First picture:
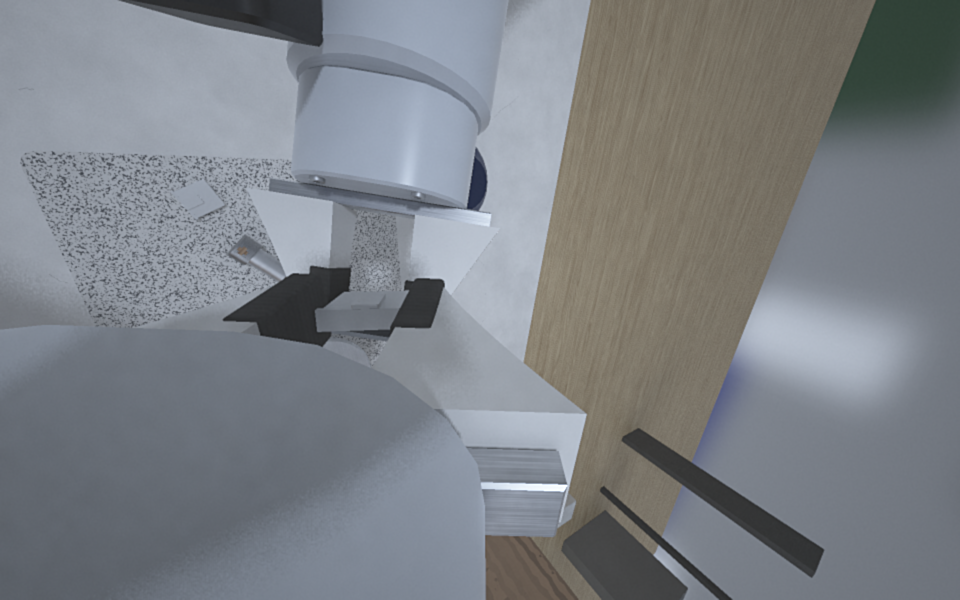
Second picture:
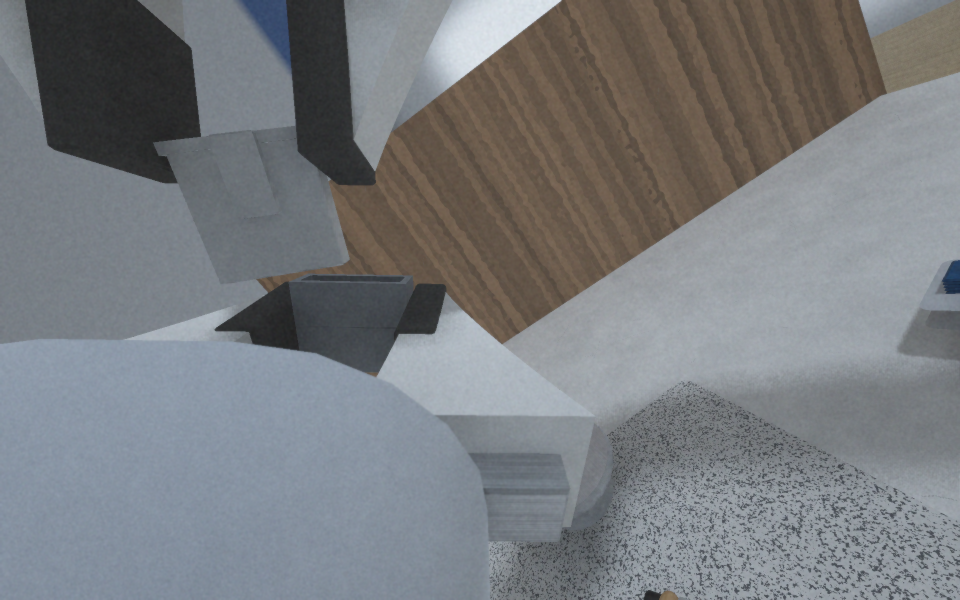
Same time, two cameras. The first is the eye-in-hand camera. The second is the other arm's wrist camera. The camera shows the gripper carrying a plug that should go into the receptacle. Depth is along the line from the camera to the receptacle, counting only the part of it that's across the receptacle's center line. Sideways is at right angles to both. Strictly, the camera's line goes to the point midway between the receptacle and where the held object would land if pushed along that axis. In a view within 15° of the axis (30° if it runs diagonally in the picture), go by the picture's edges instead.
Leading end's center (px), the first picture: (380, 298)
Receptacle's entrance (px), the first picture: (358, 325)
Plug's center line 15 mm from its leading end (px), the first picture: (372, 309)
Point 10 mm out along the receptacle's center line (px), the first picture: (347, 335)
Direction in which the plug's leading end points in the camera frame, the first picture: [-0.15, -0.23, 0.96]
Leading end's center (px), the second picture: (288, 271)
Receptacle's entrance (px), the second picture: (354, 278)
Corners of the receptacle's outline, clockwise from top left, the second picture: (299, 280), (311, 275), (405, 276), (400, 282)
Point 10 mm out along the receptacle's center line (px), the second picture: (350, 238)
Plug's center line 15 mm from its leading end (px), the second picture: (263, 197)
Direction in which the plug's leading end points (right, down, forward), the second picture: [0.14, 0.94, 0.33]
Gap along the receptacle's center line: 4.3 mm
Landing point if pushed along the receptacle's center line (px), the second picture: (292, 291)
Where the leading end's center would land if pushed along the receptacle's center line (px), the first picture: (383, 295)

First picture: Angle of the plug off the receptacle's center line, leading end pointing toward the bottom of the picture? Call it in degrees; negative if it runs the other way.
0.6

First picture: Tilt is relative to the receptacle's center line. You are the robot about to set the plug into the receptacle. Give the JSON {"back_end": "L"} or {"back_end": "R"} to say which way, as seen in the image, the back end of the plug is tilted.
{"back_end": "R"}

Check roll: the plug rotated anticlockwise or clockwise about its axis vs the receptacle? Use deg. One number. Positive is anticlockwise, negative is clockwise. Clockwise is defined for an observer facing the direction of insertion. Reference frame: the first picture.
8.2

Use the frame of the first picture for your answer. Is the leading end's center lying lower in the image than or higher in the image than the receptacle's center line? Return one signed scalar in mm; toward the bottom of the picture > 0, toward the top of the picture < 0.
-11.5

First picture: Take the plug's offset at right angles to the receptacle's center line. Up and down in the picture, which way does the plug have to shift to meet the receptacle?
Down

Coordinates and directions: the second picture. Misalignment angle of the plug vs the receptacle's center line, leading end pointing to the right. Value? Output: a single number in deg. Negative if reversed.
9.0

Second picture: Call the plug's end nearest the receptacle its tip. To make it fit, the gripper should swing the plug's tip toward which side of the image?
Left

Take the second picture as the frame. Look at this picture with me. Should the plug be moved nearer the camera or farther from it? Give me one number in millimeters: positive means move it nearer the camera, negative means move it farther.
-8.0 mm
